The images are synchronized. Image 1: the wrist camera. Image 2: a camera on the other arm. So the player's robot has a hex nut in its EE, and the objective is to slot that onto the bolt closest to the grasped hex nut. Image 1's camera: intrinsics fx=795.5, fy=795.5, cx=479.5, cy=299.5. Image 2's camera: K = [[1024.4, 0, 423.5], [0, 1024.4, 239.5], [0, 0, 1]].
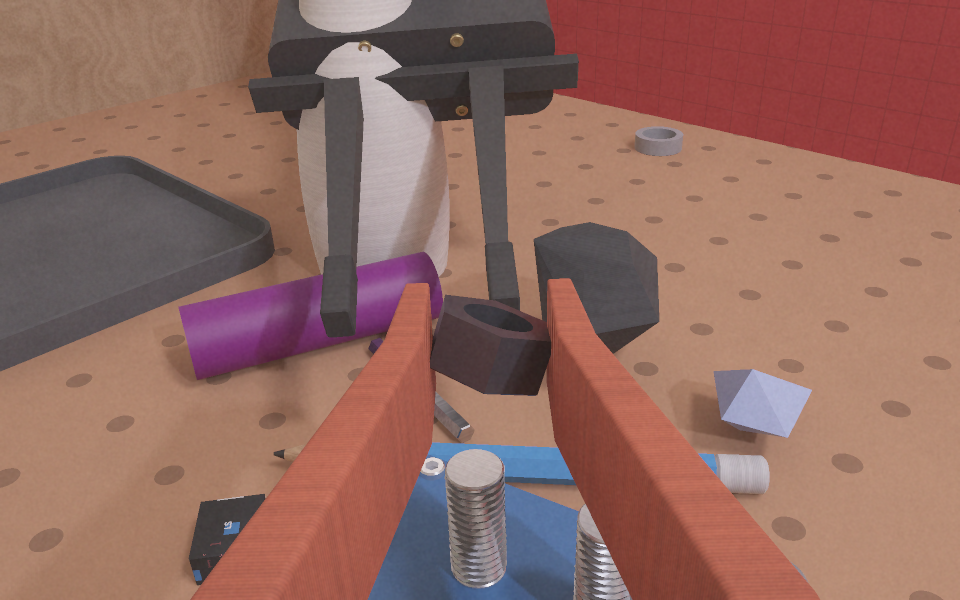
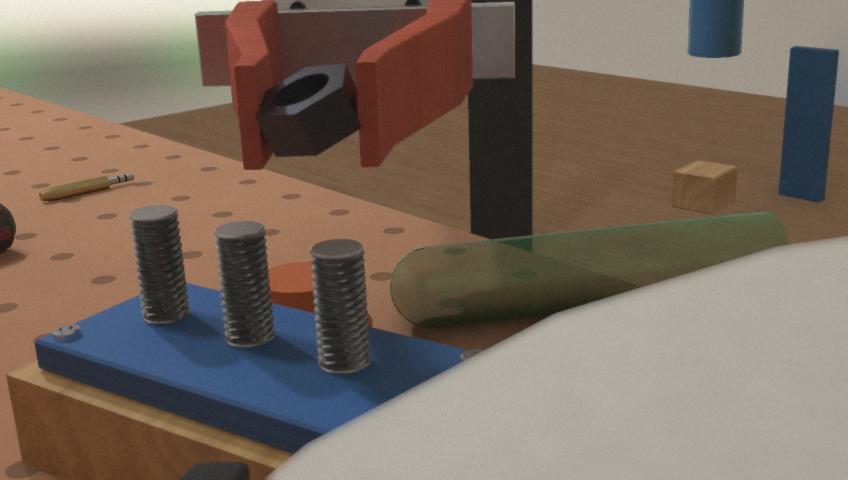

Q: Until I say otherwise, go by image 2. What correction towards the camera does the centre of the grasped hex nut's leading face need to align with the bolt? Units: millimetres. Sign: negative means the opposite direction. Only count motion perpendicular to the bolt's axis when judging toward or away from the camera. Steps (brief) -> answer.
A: Image 2: lower end at (320, 131), bolt at (336, 247)
Image 1: lower end at (481, 371), bolt at (474, 467)
Let g be the gap along the axis, d the offset away from image 2's camera, and s the offset to the right in image 2
s ≈ -1.7 mm
In image 2 it looks 24.6 mm out along the axis: 0.94 g + 0.33 d = 24.6
In image 1 it looks 16.5 mm out along the axis: 0.75 g - 0.66 d - 0.07 s = 16.5
Solving: g = 24.9 mm, d = 3.5 mm
Answer: 3.5

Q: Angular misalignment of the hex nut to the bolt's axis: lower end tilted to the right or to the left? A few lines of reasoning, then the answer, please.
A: Lower end at (320, 131)
10 mm back along its center line: (301, 90)
If it were straight, that would be at (317, 83)
The difference has a component of 16.7 px to the left
At about 4.87 px/mm, that's 16.7 / 4.87 = 3.4 mm
Its rear end leans asin(3.4 / 10) = 20° that way, so its lower end points to the right
Answer: right

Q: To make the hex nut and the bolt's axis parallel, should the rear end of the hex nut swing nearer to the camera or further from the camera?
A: further
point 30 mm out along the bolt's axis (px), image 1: (468, 337)
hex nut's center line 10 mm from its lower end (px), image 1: (498, 318)
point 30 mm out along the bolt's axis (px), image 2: (327, 109)
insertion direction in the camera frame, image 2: [0.03, 0.94, 0.33]
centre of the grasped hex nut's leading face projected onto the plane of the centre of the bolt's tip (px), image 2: (328, 242)
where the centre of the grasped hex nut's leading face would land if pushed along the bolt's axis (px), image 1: (485, 478)

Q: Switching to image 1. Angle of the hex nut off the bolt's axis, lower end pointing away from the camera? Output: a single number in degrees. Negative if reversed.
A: -15

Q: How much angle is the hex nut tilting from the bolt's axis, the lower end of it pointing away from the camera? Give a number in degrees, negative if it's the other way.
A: -15
